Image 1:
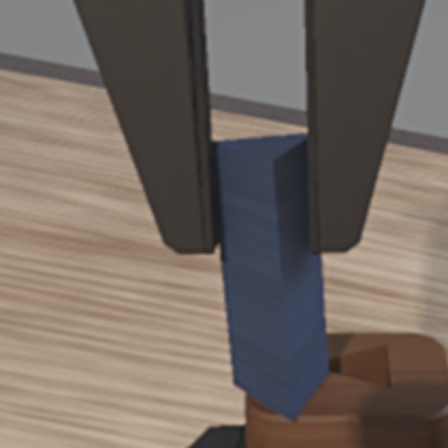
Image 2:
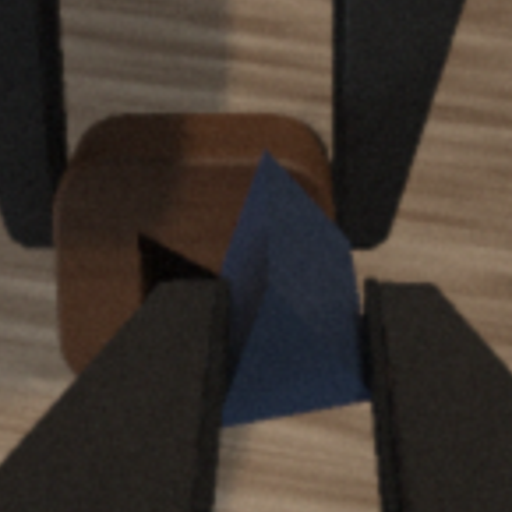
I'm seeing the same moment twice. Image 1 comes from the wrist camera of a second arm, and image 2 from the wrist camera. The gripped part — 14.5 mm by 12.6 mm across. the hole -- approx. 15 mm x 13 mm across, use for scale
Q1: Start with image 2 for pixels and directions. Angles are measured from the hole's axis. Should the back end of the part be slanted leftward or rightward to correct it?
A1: It should be slanted leftward.
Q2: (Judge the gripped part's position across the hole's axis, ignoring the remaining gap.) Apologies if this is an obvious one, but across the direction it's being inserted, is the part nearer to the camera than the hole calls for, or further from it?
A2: nearer
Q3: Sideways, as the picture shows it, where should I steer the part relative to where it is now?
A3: Further left
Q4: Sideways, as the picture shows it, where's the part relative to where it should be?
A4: Too far right
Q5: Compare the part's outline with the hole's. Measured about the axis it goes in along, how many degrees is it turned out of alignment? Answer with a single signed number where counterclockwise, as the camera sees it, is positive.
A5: -19 degrees
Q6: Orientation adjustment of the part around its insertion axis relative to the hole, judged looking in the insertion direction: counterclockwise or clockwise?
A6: counterclockwise
